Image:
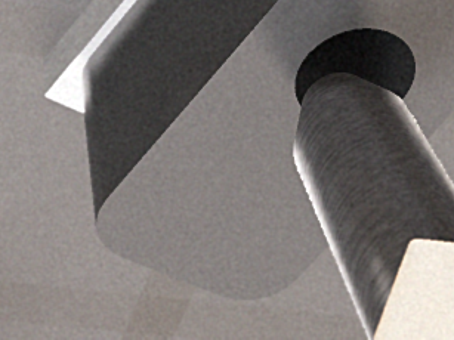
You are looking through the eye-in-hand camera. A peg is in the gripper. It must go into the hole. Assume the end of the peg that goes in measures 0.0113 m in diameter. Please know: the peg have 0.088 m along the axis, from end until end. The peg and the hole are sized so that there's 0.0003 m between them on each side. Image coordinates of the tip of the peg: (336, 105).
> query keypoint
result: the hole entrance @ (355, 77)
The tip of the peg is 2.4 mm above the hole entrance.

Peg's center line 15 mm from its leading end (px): (380, 191)
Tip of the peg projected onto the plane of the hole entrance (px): (331, 88)

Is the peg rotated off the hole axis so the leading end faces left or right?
Left

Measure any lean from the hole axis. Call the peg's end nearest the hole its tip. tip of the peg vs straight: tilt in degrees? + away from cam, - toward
+11°

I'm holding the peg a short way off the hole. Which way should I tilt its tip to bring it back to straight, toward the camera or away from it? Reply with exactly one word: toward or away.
toward
